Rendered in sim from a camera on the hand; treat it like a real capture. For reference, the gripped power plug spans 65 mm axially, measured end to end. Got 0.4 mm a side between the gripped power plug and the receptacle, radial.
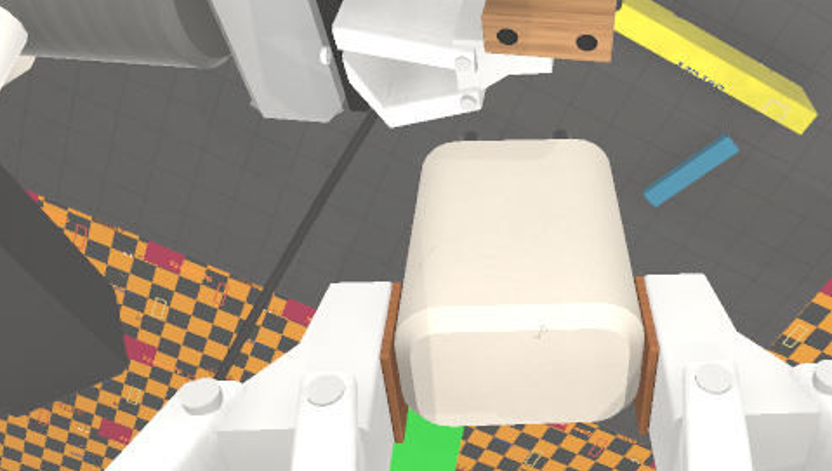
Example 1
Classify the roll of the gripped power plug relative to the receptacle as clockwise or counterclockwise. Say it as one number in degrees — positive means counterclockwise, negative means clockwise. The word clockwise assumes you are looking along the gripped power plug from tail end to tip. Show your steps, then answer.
Across its tip, its midline runs from (460, 138) to (570, 136)
Matched to the receptacle, that would run from (460, 138) to (570, 136)
So it's rolled about 0°
Answer: 0
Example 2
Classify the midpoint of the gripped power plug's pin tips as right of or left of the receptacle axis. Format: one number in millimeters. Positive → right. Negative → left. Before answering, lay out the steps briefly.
Tip at (515, 137), receptacle at (546, 39)
Gap along the axis ≈ 31.7 mm
Pushed straight in, it lands at (534, 38)
Its miss has a component of 12.2 px left
Scale that way ≈ 4.21 px/mm
Offset = 12.2 / 4.21 = 2.9 mm
Answer: -2.9
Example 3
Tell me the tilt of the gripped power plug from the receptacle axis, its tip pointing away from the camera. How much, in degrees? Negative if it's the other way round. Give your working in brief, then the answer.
If it were straight, the gripped power plug would be seen about 50° from end-on
It's seen about 32° from end-on
Its tail end leans 50 - 32 = 18° towards the camera, so its tip points away from the camera
Answer: 18
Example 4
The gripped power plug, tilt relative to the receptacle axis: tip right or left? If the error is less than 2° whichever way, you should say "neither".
left
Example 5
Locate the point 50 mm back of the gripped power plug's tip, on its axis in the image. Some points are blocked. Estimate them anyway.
(519, 305)
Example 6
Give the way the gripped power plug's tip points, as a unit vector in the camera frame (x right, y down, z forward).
[-0.04, -0.57, 0.82]
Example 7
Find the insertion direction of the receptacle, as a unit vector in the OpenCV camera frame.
[0.13, -0.78, 0.61]
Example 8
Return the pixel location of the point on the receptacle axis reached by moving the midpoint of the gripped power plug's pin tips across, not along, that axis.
(529, 139)
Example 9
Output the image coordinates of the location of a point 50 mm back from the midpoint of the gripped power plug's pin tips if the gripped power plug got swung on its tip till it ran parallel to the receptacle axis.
(473, 356)
